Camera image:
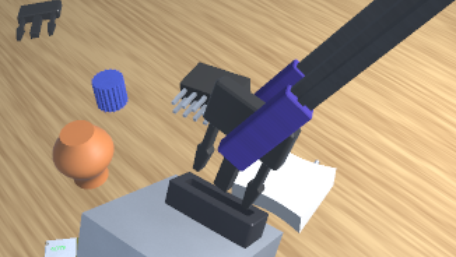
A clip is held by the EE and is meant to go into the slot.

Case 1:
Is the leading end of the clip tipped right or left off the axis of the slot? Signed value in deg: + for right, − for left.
-5.9

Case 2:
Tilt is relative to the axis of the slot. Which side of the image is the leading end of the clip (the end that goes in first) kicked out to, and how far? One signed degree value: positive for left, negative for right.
5.9°

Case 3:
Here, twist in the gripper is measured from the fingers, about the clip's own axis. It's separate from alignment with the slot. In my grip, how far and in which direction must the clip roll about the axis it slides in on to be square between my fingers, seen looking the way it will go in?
22.2° counterclockwise

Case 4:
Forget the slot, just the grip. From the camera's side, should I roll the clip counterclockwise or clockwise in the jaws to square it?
counterclockwise

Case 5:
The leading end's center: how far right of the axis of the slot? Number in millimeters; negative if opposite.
0.3

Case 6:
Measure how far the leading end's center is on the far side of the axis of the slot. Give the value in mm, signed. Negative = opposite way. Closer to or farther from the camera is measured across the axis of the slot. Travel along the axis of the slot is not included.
0.0

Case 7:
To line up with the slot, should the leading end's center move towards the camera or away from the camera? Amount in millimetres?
0.0 mm

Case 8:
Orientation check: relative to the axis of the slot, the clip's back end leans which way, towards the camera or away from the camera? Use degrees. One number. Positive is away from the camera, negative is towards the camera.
-18.2

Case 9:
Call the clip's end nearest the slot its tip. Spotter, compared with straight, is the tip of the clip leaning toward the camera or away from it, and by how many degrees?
Away from the camera, 18.2°

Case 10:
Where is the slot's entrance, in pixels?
(218, 196)

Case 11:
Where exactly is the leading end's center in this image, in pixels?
(222, 185)

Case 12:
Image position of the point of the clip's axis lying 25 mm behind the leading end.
(239, 147)

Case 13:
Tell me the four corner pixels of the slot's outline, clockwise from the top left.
(183, 181), (191, 178), (255, 212), (248, 216)

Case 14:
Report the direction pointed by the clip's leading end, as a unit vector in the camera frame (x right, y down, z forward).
[-0.34, 0.72, 0.60]

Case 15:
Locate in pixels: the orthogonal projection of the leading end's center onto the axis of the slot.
(221, 185)

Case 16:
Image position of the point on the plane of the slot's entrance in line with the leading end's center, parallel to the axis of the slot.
(219, 196)
